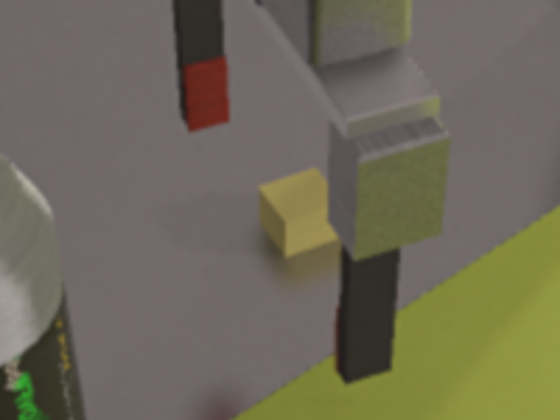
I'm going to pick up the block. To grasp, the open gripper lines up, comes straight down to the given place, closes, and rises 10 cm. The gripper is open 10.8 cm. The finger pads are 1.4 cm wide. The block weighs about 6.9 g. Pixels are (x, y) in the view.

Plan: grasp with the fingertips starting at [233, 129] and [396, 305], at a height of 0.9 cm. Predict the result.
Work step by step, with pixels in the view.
Way in: clear.
The fingers overlap it by 0.7 cm from their tips.
Width at the pads: 2.0 cm
Once gripped, the pads press on it head-on.
Weight: about 6.9 g
Center of mass: [300, 212], 0.2 cm horizontally from the middle of where it's gripped
The pads can hold that.
Answer: It's held firmly, and lifts cleanly.
